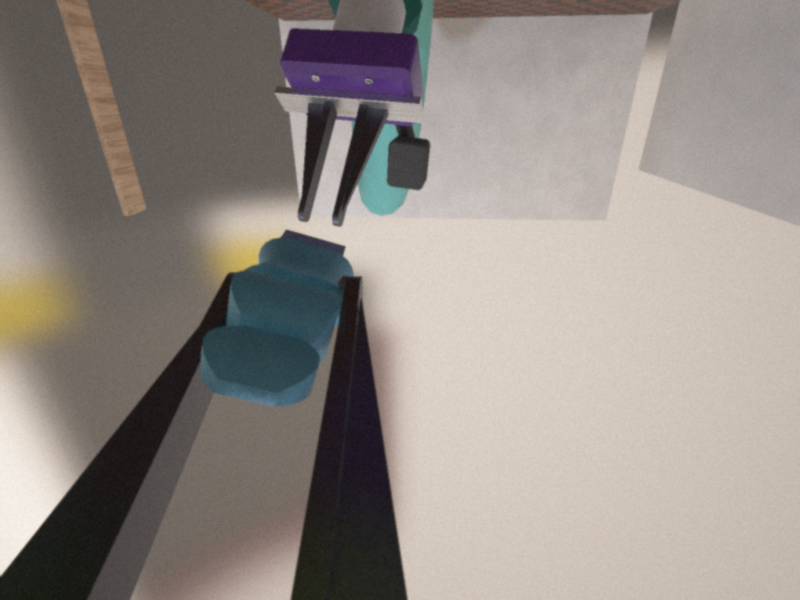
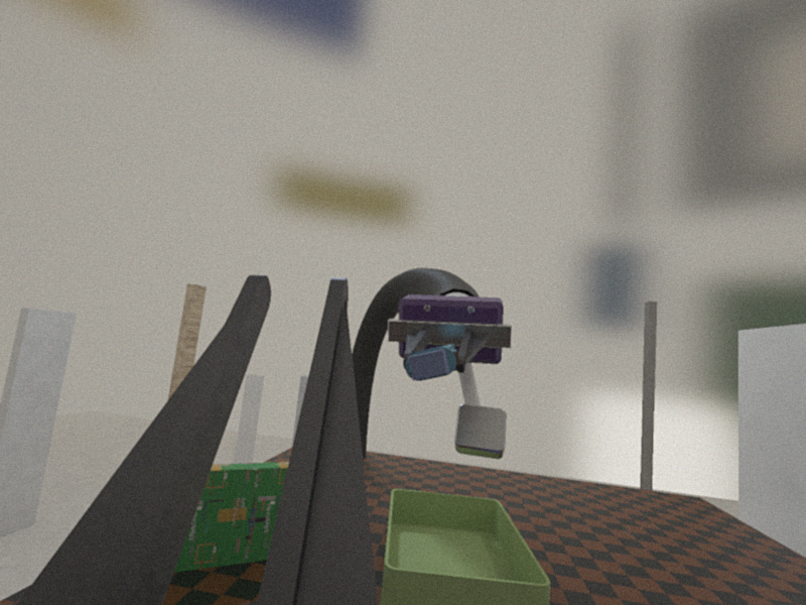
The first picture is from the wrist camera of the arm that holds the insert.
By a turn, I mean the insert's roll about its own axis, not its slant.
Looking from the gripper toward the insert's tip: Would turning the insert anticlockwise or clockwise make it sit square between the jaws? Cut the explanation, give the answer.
Anticlockwise

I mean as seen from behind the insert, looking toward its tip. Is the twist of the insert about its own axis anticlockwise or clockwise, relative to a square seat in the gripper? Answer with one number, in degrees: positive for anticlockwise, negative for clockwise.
-15

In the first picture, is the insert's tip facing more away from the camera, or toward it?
Away
